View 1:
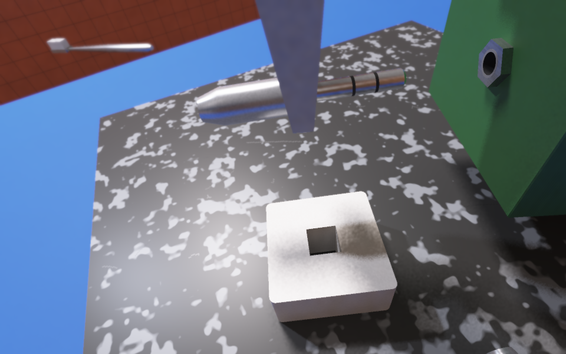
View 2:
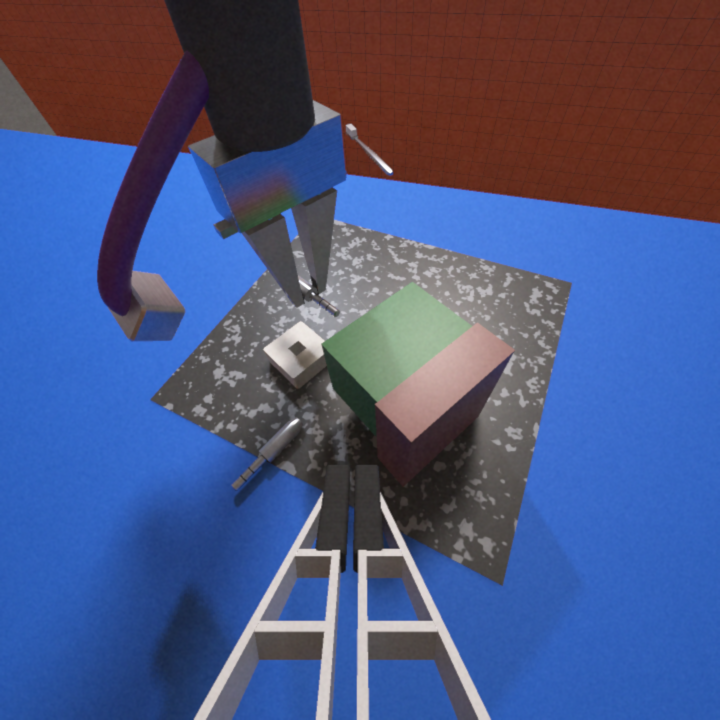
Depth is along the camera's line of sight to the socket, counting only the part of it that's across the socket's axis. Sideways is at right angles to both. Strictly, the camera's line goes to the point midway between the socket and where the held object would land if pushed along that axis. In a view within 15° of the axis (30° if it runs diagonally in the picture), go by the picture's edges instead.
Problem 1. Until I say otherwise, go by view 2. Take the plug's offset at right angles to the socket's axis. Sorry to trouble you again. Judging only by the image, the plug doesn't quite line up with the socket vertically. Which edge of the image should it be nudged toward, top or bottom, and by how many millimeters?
Top, 1.8 mm

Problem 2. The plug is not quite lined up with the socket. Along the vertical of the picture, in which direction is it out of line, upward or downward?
Downward

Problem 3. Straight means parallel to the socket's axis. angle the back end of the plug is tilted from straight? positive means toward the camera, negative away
+3°

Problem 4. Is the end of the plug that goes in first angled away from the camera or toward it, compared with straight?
away

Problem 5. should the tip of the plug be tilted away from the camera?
no

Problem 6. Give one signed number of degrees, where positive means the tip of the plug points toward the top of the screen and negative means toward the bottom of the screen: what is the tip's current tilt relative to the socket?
5

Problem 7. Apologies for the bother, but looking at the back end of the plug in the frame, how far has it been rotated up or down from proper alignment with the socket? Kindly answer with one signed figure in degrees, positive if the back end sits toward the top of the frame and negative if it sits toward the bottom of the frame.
-5°
